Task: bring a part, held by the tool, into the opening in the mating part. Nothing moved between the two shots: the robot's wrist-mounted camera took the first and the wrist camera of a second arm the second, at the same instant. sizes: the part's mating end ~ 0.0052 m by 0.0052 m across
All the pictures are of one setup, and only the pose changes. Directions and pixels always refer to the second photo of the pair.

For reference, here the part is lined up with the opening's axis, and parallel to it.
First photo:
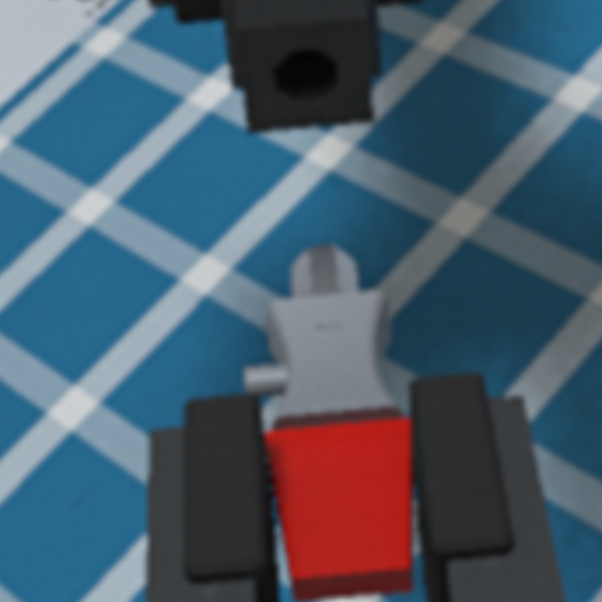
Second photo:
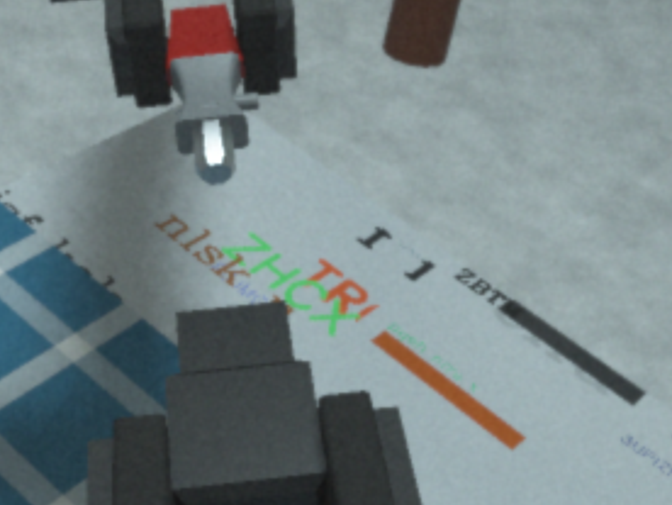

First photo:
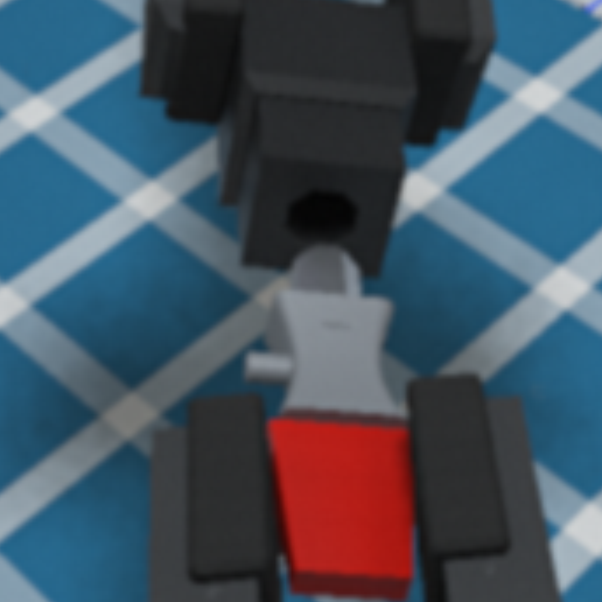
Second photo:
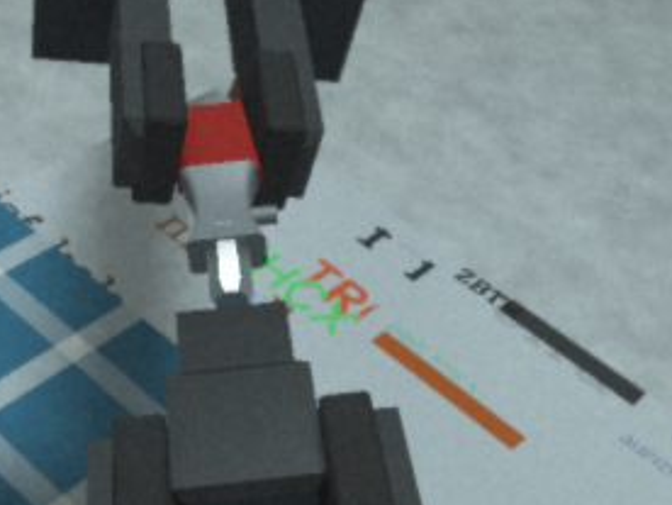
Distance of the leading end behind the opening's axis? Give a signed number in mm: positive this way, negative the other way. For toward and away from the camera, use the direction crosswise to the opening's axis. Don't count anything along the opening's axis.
0.0
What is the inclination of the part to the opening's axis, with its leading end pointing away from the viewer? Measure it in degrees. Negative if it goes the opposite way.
0
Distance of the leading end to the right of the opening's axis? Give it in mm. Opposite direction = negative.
0.3
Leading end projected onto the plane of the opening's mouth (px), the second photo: [236, 338]
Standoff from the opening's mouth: 5.4 mm

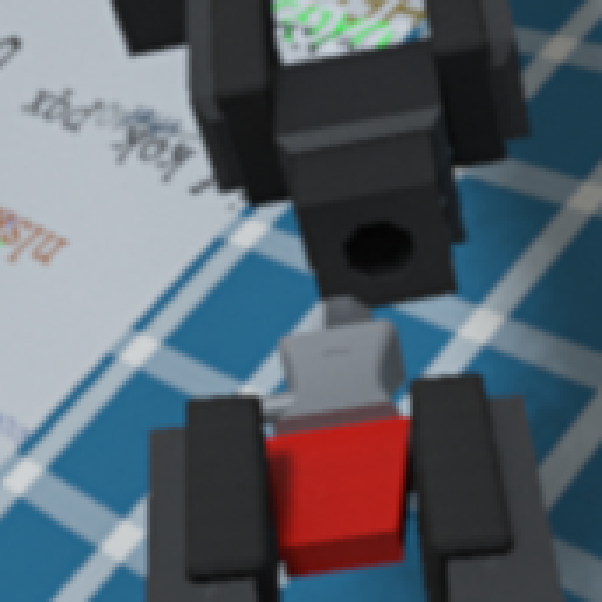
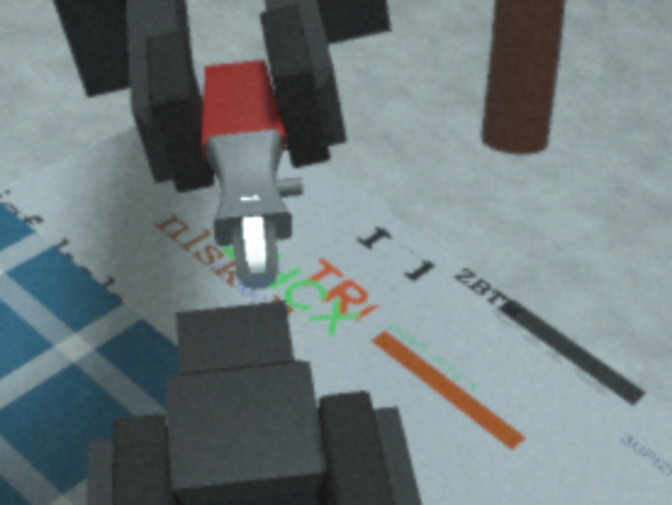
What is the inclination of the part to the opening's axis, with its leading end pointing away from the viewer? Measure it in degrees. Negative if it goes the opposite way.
9
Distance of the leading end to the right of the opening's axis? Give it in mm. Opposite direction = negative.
3.6
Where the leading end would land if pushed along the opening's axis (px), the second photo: [266, 336]
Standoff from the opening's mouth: 8.2 mm

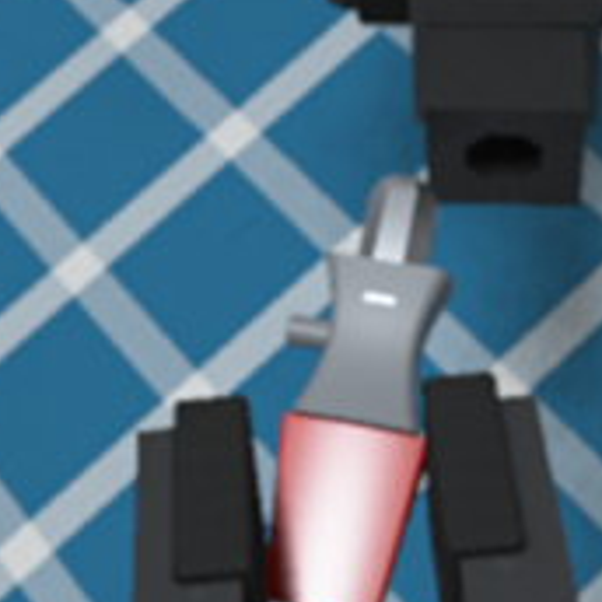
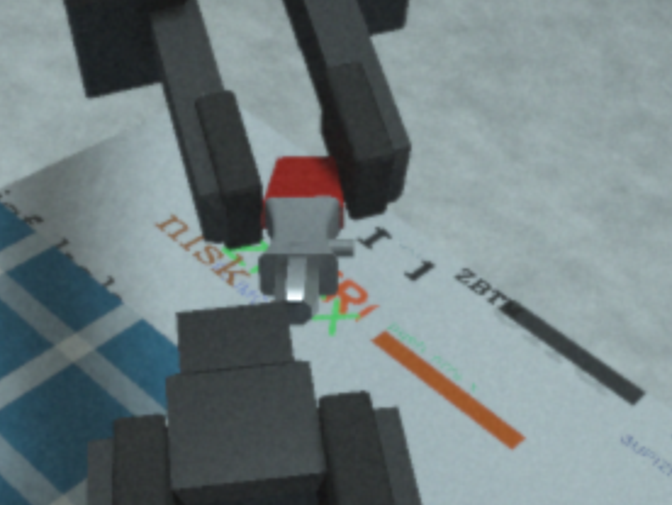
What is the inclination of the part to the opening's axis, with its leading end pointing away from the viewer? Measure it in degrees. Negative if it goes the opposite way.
-15
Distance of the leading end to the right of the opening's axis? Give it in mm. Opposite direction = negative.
7.4
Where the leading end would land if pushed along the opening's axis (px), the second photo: [298, 332]
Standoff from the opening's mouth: 2.8 mm

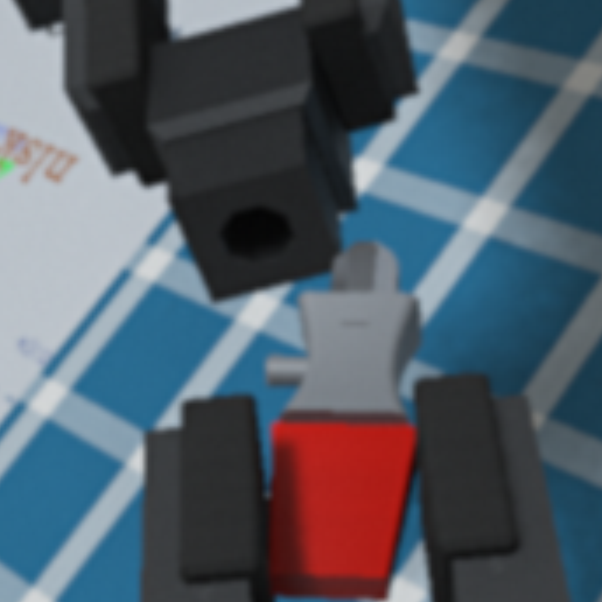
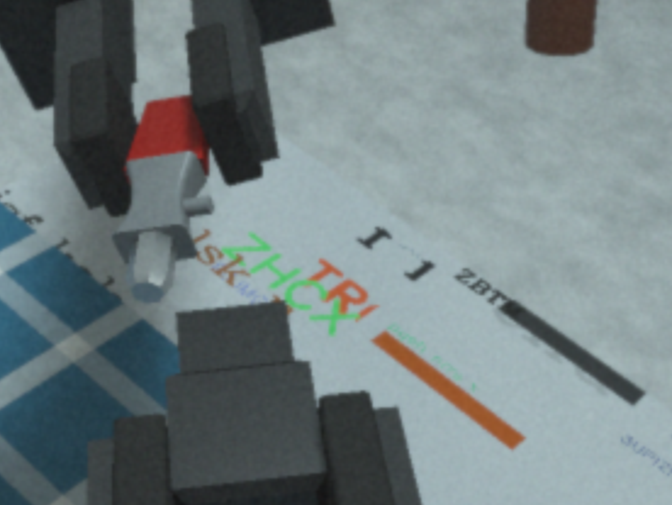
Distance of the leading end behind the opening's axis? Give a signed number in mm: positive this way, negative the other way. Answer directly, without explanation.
-0.3
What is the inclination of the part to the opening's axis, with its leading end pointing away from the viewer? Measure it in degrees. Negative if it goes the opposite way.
0
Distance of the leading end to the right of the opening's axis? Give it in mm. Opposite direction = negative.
-9.6
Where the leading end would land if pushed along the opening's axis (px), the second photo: [150, 345]
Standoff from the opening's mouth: 7.6 mm

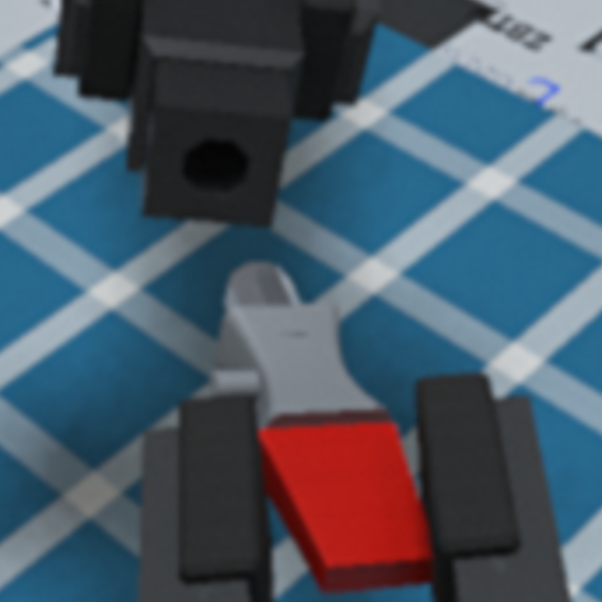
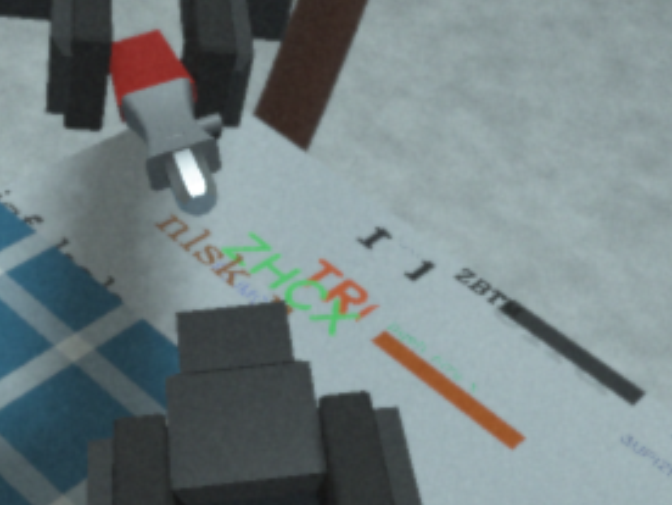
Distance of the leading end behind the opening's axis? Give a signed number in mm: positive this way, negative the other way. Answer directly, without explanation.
-2.0
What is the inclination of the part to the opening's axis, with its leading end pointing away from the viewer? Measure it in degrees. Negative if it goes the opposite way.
0
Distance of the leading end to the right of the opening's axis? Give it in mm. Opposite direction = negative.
-2.4
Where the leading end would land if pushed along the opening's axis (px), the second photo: [212, 330]
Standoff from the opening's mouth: 19.5 mm
